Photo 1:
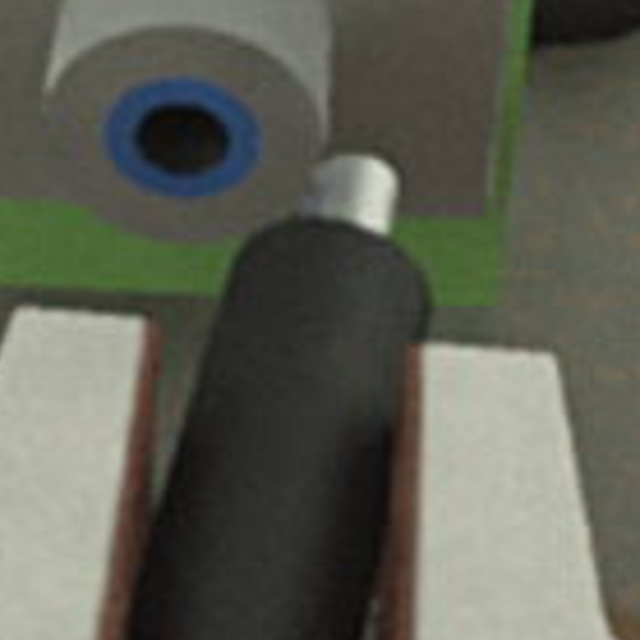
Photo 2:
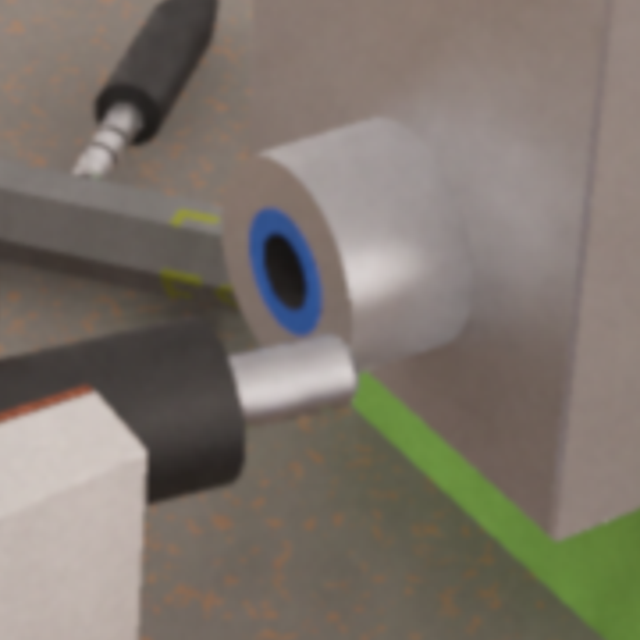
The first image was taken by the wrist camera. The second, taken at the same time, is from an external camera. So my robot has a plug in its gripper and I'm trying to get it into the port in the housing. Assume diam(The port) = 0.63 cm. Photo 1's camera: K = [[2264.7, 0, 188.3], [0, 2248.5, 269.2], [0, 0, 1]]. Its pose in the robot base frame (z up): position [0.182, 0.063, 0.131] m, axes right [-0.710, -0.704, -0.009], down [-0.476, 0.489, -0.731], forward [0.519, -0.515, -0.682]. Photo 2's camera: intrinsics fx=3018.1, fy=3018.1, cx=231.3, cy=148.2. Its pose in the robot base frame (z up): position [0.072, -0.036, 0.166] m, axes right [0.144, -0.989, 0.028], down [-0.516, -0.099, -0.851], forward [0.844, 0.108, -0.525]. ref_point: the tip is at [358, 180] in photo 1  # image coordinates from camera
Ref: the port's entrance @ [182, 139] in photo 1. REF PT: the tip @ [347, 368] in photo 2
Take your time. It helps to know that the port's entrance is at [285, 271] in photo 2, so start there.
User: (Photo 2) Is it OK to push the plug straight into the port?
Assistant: Not yet. Swing the plug's tail end 5.6 deg down in the image and 5.5 deg toward the camera, pivoting on its tip. Shift the plug 8.3 mm up in the image and 7.9 mm away from the camera. Then slide it straight in.
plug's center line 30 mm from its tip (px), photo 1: [270, 526]
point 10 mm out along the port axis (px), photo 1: [169, 243]
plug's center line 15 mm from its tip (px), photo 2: [159, 412]
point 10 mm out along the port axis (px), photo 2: [172, 308]
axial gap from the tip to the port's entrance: 1.9 mm
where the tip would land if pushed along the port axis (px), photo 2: [368, 360]
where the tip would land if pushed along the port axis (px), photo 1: [359, 161]
